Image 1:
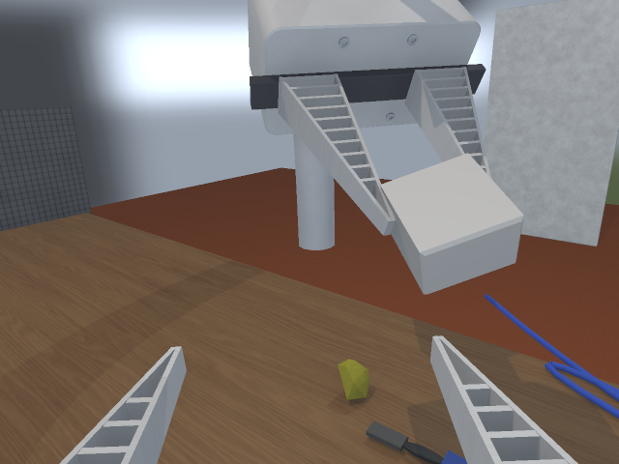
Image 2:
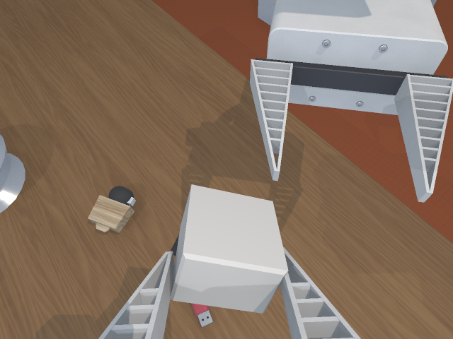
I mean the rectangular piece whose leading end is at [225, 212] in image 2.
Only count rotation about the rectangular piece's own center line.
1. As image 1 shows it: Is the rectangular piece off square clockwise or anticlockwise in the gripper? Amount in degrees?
18° anticlockwise
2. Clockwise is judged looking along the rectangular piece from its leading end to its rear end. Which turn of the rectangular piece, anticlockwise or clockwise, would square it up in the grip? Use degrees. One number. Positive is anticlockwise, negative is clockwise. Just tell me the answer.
-18
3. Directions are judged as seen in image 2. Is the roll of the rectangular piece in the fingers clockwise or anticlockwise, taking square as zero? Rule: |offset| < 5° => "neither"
Clockwise
